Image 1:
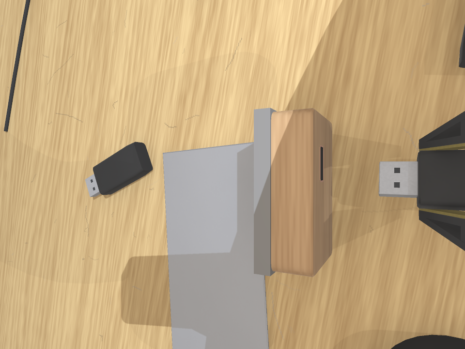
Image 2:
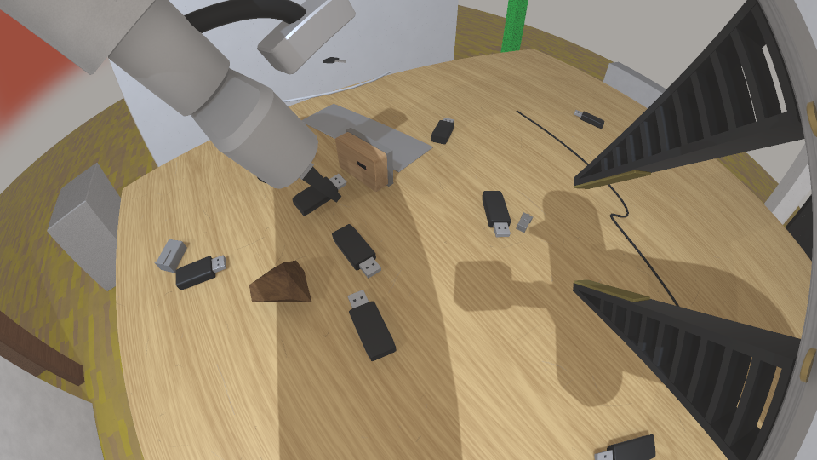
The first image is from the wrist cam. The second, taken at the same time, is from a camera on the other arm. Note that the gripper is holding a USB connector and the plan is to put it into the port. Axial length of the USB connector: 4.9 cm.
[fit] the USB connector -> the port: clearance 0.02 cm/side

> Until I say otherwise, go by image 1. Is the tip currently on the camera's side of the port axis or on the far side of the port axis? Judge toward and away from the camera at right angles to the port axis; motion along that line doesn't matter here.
Far side

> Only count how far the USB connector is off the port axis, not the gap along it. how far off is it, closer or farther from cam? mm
farther, 7 mm

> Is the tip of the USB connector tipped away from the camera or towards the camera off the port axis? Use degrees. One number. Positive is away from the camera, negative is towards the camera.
0

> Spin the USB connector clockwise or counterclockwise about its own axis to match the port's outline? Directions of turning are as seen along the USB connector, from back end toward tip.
Counterclockwise

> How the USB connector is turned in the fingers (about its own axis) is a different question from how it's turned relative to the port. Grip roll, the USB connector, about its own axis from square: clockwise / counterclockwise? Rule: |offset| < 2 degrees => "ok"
Clockwise
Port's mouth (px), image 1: (321, 163)
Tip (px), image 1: (379, 179)
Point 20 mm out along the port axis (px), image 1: (381, 162)
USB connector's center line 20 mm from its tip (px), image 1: (445, 180)
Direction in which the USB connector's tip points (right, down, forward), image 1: [-0.89, -0.01, 0.46]
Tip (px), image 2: (342, 178)
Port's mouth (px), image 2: (361, 165)
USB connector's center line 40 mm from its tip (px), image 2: (306, 201)
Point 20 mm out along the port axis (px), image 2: (344, 176)
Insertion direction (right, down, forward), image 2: [0.68, -0.55, 0.47]
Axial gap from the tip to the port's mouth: 19 mm
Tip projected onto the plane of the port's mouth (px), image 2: (358, 169)
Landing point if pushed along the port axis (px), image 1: (325, 178)

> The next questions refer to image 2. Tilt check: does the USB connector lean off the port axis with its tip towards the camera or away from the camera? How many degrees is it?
Towards, 1 degree

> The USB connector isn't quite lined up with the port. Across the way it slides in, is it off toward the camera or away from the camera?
away

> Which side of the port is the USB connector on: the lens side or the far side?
the far side
